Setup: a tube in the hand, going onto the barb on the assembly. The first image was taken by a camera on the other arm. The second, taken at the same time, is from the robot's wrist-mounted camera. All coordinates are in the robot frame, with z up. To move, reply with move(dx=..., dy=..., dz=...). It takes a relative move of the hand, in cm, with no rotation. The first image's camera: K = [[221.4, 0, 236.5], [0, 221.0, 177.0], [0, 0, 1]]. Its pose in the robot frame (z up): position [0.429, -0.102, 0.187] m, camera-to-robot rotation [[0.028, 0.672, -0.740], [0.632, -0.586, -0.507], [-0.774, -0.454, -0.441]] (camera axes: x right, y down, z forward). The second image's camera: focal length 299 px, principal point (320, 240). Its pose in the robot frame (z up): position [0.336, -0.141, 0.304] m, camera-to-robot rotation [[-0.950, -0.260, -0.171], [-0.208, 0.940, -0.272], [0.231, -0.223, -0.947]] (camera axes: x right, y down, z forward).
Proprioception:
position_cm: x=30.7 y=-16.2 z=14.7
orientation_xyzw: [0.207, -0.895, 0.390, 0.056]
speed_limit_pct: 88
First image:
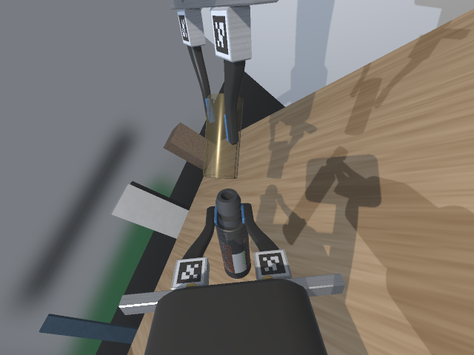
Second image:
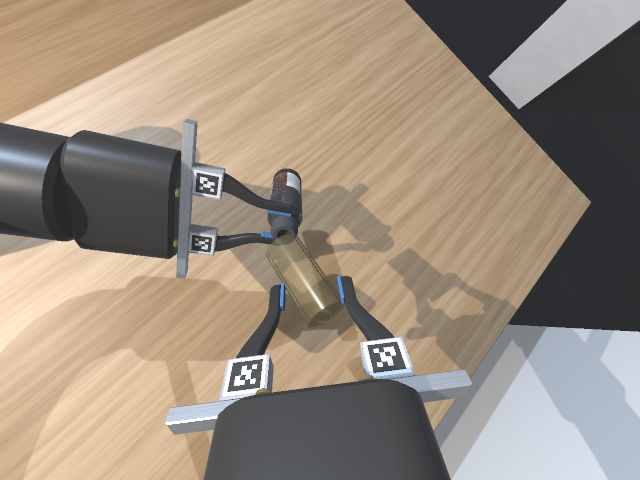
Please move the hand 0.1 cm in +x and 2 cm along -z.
move(dx=0.1, dy=0.0, dz=-2.0)
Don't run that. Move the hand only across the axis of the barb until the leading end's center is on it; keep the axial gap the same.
move(dx=-0.1, dy=0.2, dz=-0.2)
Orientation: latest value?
[0.207, -0.895, 0.390, 0.056]
